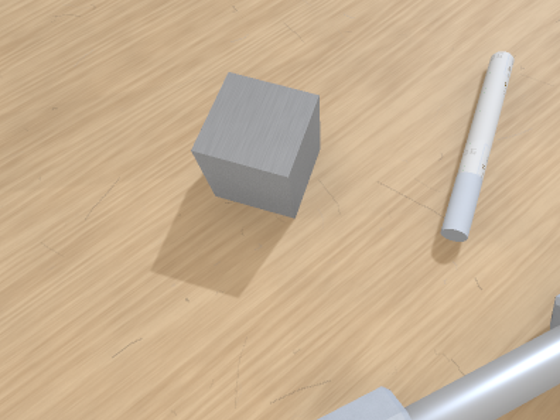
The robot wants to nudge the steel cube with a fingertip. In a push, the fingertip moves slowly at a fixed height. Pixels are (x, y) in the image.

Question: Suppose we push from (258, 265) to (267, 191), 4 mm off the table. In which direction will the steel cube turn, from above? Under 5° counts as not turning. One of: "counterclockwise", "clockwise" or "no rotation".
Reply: no rotation
